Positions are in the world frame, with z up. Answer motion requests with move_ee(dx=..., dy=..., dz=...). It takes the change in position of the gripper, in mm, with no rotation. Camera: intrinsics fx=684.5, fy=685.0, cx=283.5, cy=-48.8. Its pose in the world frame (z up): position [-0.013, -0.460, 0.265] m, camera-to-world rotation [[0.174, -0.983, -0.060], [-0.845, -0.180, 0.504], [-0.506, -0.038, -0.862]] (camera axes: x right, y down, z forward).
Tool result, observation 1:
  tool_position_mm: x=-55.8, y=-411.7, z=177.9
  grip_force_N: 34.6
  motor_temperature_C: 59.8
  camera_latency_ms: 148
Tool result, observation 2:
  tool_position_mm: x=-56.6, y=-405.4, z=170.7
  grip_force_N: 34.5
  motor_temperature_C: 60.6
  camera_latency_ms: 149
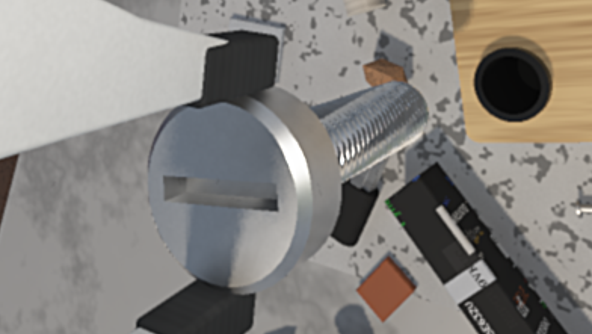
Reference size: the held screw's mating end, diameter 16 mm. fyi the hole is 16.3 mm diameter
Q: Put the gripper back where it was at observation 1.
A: move_ee(dx=0.8, dy=-6.3, dz=7.2)
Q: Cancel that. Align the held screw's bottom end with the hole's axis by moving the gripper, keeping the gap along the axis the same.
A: move_ee(dx=8.5, dy=-19.7, dz=0.0)
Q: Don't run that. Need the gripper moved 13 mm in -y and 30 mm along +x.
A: move_ee(dx=30.0, dy=-13.0, dz=0.0)
